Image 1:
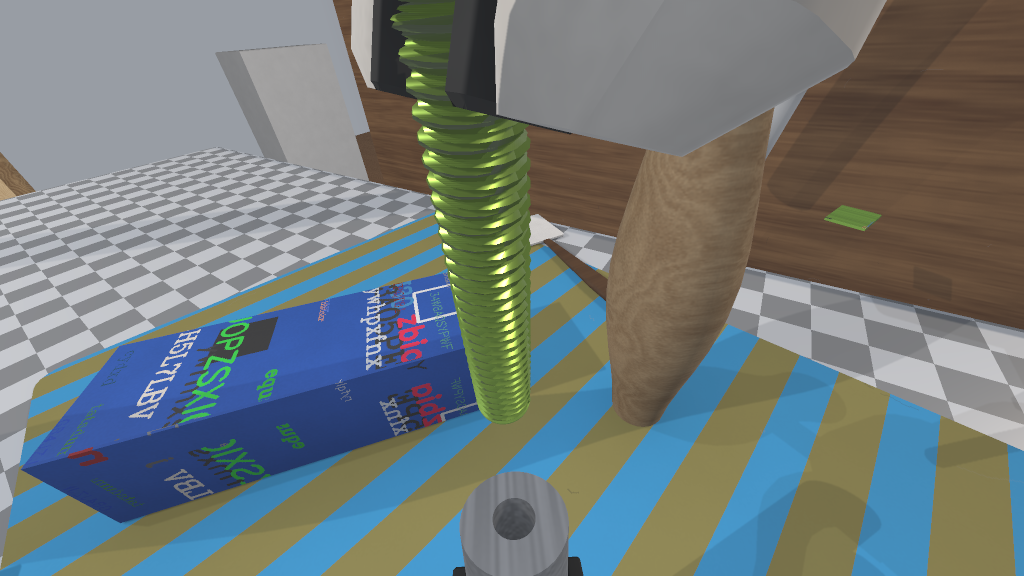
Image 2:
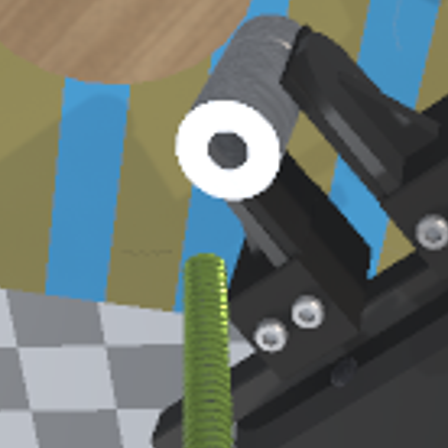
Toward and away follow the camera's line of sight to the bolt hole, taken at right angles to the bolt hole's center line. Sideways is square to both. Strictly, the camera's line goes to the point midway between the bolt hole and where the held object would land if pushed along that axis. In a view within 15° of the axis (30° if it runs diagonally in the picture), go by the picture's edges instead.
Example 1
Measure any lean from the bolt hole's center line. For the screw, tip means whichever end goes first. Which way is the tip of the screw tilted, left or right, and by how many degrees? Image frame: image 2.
Left, 20 degrees
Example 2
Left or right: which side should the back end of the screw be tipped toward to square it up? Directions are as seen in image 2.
Left
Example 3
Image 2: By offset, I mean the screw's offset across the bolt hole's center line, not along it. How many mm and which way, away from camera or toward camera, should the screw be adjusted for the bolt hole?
2.4 mm toward the camera.
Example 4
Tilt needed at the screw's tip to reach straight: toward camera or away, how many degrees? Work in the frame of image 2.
Away, 12°
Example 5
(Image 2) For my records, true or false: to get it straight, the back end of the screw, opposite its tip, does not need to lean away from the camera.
True
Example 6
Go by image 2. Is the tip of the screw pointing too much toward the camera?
Yes
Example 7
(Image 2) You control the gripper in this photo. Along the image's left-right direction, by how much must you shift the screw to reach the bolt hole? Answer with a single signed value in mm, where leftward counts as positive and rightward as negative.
+4.0 mm
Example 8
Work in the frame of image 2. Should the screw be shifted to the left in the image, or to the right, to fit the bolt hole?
It should be shifted to the left.
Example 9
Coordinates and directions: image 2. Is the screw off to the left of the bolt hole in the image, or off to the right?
It's off to the right.
